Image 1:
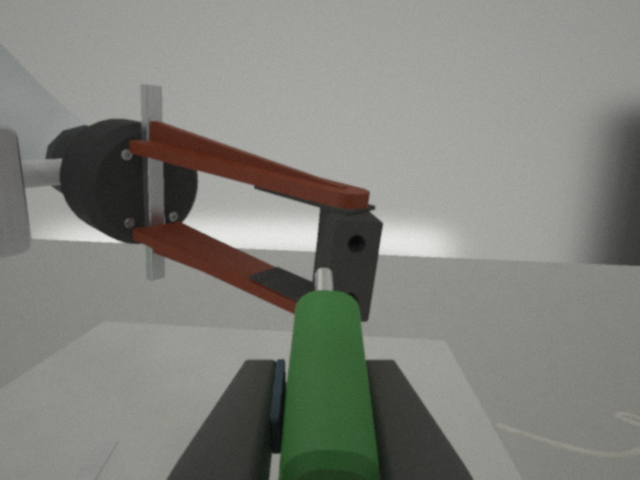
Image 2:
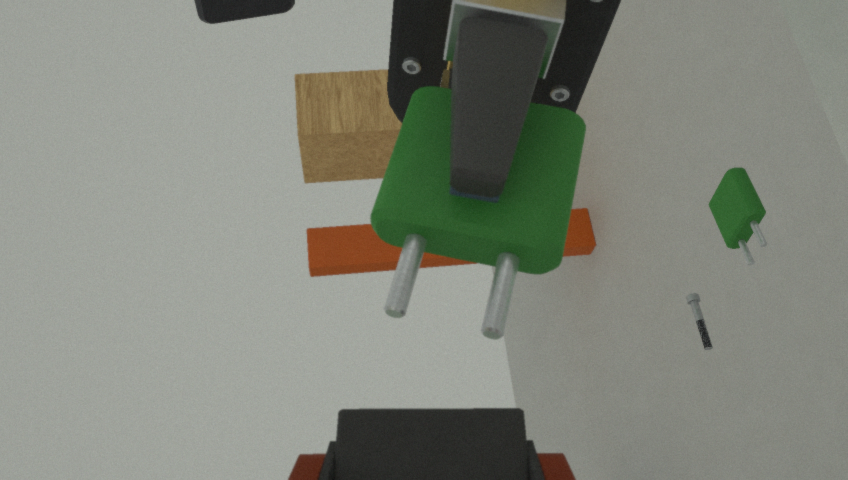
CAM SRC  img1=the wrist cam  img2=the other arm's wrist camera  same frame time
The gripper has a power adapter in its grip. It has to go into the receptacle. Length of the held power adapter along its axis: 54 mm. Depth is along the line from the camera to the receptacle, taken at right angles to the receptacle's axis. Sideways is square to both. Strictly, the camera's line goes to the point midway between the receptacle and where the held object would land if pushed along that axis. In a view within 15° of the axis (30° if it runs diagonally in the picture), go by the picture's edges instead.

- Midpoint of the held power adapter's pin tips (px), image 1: [319, 301]
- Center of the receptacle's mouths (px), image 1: [353, 273]
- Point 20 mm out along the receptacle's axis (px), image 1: [373, 304]
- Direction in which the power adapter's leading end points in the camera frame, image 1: [0.00, -0.53, 0.85]
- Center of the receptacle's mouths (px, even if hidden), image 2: [431, 426]
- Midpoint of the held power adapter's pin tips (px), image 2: [442, 324]
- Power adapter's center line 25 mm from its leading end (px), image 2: [470, 217]
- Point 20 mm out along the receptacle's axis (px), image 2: [430, 338]
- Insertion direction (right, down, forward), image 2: [0.00, 0.75, -0.66]
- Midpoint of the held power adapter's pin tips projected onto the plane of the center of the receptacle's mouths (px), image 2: [443, 391]
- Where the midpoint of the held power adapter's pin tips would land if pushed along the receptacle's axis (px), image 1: [310, 279]
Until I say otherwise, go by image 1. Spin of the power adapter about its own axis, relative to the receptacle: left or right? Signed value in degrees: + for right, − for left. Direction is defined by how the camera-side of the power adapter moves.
0
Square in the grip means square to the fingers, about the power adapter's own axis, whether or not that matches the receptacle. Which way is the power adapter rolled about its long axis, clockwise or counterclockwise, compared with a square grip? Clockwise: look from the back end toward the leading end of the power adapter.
Clockwise
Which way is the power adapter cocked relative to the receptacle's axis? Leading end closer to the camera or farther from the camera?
Closer
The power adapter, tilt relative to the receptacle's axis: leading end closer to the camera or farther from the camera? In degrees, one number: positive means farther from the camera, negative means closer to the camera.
-7
